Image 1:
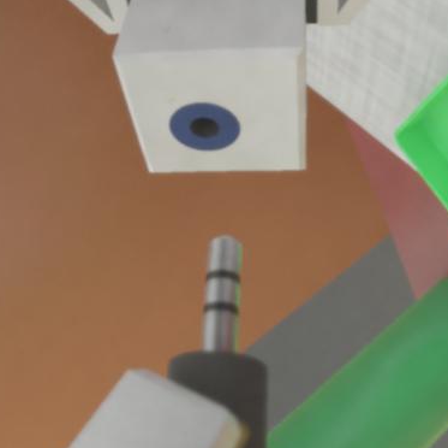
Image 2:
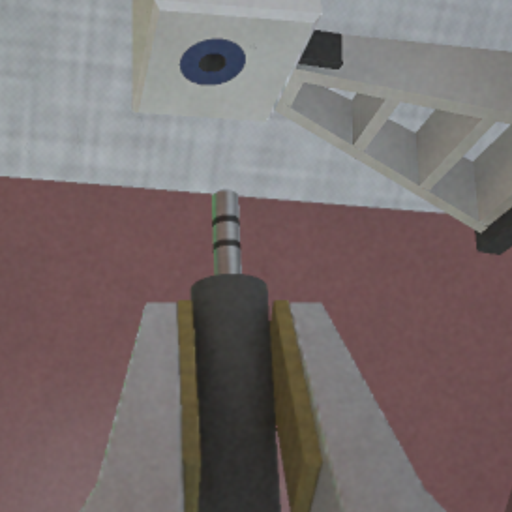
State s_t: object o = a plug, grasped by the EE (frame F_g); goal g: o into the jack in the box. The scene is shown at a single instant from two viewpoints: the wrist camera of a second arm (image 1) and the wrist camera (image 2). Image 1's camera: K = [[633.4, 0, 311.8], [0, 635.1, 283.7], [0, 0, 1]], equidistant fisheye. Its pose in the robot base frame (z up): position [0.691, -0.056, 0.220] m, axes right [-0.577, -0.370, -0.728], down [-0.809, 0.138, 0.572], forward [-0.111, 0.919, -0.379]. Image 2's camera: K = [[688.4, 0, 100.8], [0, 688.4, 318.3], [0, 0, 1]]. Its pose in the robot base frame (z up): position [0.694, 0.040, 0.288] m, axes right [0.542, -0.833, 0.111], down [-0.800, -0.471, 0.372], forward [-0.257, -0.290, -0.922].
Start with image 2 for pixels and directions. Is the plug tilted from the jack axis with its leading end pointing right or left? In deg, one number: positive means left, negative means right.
-1

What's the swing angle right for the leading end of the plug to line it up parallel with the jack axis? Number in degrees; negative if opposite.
-1

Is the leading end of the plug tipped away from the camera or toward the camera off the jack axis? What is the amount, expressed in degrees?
0°

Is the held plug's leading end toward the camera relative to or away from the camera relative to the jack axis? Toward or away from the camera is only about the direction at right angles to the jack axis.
Away

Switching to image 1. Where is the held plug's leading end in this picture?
[225, 242]

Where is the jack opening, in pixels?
[204, 127]

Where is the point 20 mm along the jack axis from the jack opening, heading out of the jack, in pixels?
[187, 267]

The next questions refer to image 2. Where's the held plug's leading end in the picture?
[224, 193]

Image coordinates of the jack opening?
[212, 62]

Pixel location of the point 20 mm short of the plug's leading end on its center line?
[230, 334]

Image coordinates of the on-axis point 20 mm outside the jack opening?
[219, 188]

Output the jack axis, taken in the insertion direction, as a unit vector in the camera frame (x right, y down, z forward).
[0.02, -0.93, 0.37]

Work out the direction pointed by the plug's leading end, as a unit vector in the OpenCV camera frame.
[0.03, -0.93, 0.36]

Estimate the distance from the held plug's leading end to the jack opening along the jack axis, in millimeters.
18.1

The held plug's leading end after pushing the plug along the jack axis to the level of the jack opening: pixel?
[218, 84]

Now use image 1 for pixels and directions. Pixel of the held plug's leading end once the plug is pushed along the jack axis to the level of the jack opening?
[237, 116]
